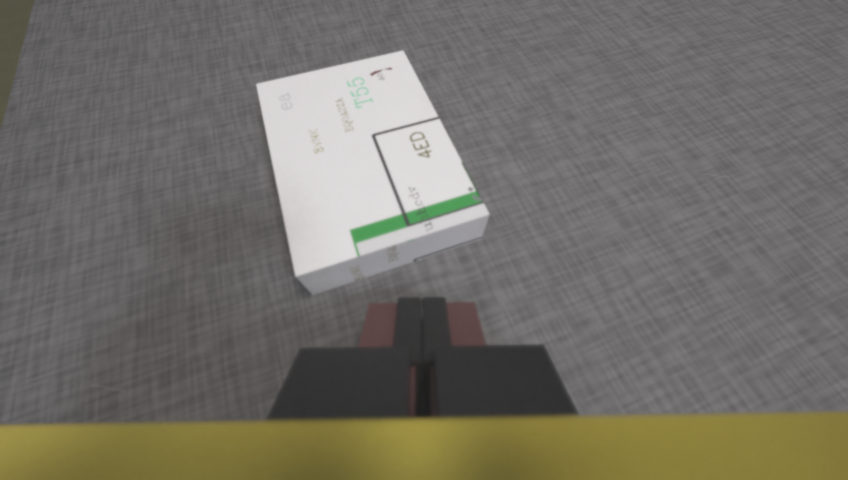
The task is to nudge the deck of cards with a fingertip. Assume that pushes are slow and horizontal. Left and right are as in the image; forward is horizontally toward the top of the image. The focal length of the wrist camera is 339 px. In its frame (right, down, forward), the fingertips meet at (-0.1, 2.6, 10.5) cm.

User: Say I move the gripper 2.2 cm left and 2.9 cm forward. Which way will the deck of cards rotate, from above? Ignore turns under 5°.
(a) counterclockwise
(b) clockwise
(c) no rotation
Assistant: b

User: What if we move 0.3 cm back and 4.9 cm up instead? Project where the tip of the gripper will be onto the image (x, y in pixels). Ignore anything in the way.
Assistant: (421, 279)

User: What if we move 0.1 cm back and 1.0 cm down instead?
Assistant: (422, 334)
